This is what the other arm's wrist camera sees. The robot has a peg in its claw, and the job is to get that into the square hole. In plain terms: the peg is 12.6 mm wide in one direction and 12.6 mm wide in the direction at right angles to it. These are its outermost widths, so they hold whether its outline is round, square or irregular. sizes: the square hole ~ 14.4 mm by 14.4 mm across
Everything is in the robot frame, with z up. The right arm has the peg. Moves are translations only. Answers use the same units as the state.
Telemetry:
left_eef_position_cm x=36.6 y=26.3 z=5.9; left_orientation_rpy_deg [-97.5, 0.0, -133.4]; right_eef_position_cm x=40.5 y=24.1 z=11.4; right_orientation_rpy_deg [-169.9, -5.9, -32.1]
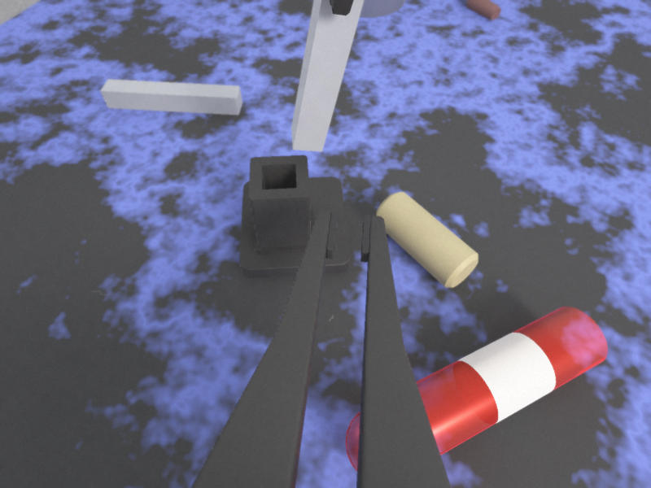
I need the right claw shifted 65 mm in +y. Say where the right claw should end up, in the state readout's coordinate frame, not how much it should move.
x=40.5 y=30.6 z=11.4
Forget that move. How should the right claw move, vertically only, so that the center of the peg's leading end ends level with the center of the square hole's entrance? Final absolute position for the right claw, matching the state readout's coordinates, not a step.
x=40.5 y=24.1 z=10.8
